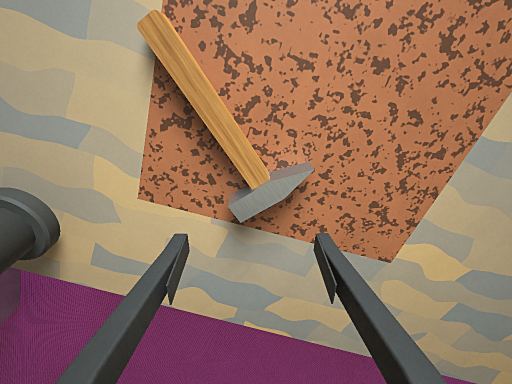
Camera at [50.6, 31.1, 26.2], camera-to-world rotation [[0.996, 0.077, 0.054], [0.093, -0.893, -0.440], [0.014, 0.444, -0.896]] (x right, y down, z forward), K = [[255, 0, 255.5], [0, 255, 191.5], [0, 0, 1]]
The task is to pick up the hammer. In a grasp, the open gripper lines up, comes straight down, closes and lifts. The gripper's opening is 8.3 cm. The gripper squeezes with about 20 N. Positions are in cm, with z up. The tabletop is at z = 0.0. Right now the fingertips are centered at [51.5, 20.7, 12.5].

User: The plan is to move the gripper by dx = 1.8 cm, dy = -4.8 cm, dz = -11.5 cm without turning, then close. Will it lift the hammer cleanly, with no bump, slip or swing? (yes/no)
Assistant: no
